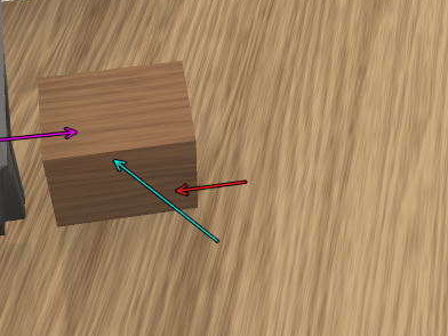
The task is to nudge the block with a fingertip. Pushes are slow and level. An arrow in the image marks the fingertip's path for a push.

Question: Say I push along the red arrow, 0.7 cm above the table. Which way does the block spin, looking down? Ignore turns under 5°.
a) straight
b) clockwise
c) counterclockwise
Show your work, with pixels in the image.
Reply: The push goes from (245, 181) to (177, 191).
In the image, it goes mostly left.
The center of mass is at (119, 144). Projected to the push's height, it's at (121, 165).
The push's line passes below the center of mass.
Pushing left, below the center of mass, turns it clockwise.
Answer: b
